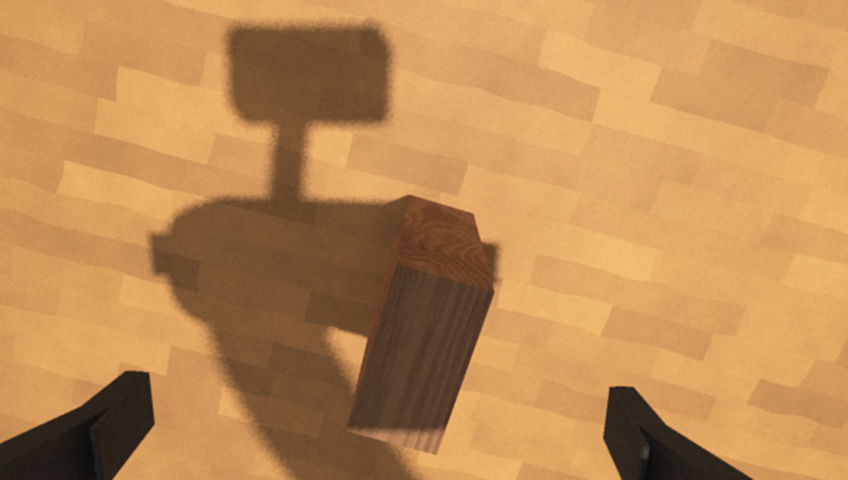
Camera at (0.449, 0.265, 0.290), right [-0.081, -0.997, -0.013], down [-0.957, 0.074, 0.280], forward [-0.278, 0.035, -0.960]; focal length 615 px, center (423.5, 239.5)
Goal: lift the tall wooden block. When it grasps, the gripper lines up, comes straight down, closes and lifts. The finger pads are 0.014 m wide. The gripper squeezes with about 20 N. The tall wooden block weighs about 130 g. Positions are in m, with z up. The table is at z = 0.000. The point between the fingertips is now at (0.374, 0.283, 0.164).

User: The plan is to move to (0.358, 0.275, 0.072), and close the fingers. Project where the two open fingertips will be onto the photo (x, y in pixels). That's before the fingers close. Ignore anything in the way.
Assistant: (288, 306) and (563, 314)

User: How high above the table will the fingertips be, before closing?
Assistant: 0.072 m

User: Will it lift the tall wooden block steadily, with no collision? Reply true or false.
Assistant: true
